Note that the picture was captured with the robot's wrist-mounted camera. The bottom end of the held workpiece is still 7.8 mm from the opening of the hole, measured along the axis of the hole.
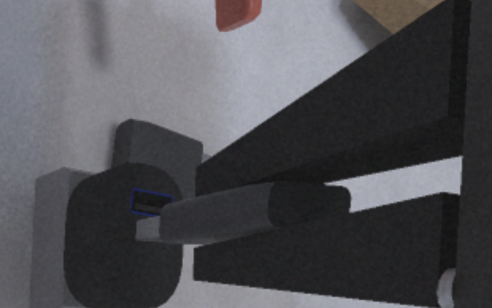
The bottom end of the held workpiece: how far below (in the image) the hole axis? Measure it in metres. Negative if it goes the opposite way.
0.006
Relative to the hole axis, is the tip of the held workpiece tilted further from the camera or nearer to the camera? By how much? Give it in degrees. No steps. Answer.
further, 10.3°
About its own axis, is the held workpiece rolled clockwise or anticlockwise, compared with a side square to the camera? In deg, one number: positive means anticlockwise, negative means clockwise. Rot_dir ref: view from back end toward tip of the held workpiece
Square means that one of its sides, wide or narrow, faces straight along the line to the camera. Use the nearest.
-10.8
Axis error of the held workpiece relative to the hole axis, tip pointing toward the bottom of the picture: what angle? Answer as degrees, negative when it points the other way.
-1.4
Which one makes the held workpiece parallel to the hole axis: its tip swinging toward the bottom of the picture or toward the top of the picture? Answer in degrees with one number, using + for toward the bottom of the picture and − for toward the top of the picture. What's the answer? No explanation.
1.4
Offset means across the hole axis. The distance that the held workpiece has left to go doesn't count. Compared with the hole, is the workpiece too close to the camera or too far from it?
Too close
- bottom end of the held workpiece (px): [159, 231]
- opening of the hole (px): [152, 204]
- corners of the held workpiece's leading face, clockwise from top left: [136, 219], [182, 222], [181, 242], [135, 240]
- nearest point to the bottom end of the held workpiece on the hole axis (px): [178, 196]
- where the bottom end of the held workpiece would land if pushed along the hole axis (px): [133, 237]
